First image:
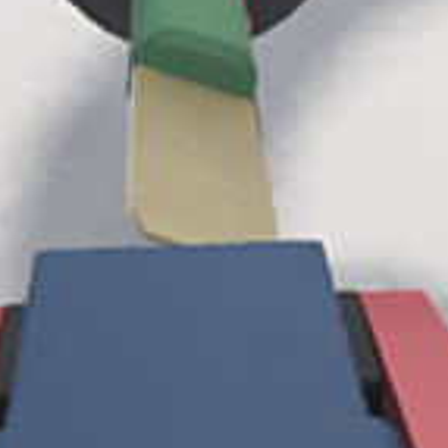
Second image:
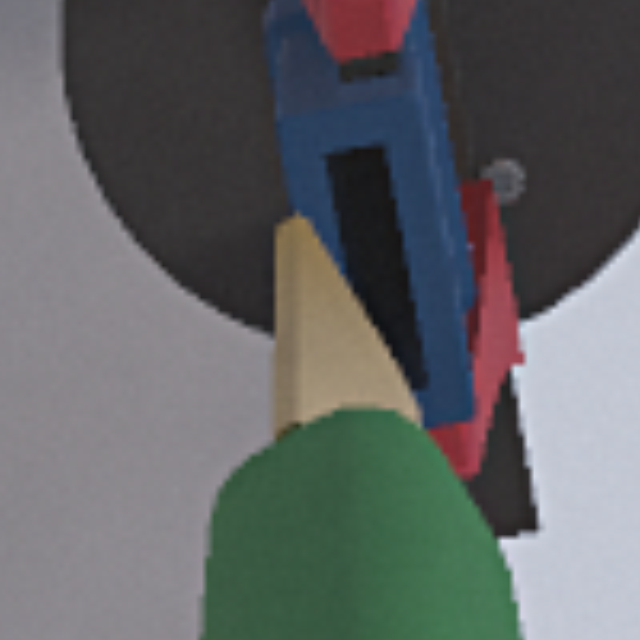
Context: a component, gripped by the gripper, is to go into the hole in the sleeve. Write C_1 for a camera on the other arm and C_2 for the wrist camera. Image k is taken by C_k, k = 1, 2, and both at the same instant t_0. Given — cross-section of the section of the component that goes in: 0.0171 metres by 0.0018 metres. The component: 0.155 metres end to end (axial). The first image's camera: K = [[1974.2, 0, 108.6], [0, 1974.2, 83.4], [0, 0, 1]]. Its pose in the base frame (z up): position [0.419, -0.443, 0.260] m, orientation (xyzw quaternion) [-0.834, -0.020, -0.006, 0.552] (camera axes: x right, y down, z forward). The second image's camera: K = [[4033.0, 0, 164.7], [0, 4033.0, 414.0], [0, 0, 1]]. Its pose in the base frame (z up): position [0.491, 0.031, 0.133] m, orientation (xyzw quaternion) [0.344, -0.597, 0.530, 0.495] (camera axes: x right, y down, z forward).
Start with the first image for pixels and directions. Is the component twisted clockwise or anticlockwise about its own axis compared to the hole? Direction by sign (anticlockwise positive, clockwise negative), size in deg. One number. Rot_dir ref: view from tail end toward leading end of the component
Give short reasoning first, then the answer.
Across its leading end, its midline runs from (145, 235) to (265, 273)
Matched to the hole, that would run from (142, 257) to (269, 252)
So it's rolled about 21° anticlockwise
=> 21
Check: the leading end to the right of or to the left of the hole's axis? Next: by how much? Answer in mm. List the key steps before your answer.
Leading end at (205, 254), hole at (180, 302)
Gap along the axis ≈ 19.5 mm
Pushed straight in, it lands at (211, 321)
Its miss has a component of 29.0 px to the right
Scale that way ≈ 10.64 px/mm
Offset = 29.0 / 10.64 = 2.7 mm
=> 2.7 mm right
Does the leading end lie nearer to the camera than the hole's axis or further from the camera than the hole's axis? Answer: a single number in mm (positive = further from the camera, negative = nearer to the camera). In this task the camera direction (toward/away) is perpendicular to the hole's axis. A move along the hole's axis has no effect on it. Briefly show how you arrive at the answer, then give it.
The first image: leading end at (205, 254), hole at (180, 302)
The second image: leading end at (347, 295), hole at (377, 271)
Let g be the gap along the axis, d the offset away from the first image's camera, and s the offset to the right in the first image
s ≈ 2.7 mm
In the first image it looks 4.9 mm out along the axis: 0.35 g - 0.94 d + 0.02 s = 4.9
In the second image it looks -2.3 mm across the axis (right is positive): -1.0 d - 0.1 s = -2.3
Solving: g = 19.3 mm, d = 2.0 mm
=> 2.0
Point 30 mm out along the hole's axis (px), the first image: (176, 206)
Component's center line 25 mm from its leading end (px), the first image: (200, 183)
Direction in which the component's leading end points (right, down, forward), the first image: [-0.02, 0.25, -0.97]
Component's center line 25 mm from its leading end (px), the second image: (351, 373)
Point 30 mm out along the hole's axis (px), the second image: (382, 359)
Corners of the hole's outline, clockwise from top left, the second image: (323, 153), (385, 142), (430, 387), (369, 398)
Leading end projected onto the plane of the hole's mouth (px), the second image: (345, 242)
